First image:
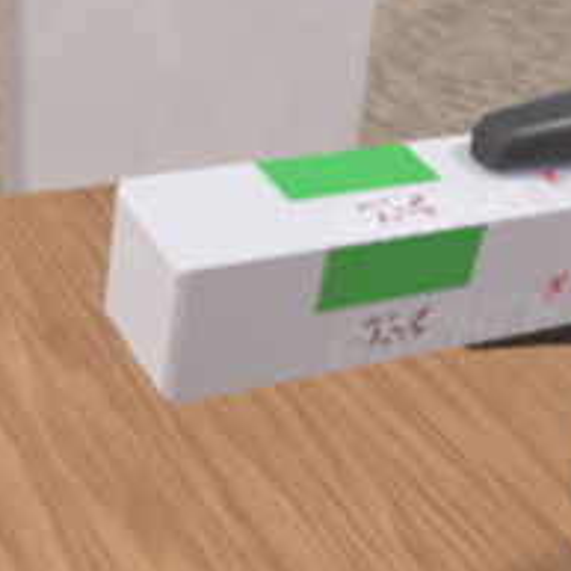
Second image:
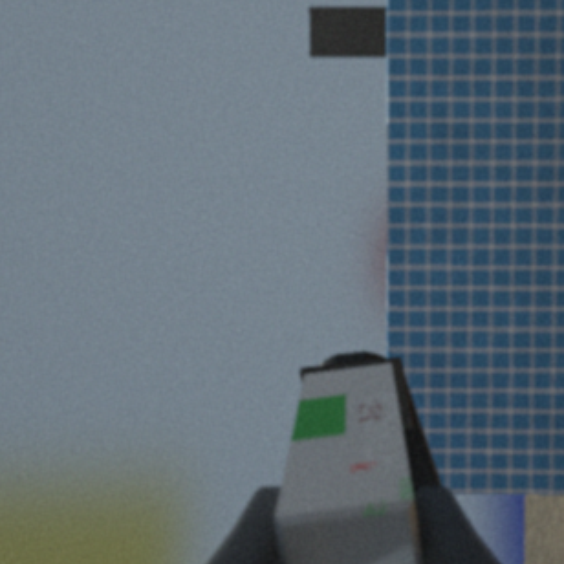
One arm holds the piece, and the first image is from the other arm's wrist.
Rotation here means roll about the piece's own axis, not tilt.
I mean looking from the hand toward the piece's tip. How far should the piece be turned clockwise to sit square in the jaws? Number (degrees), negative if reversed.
8
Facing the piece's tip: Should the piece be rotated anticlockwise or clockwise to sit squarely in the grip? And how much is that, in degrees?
Anticlockwise, 8°
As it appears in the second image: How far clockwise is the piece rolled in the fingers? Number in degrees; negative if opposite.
-8
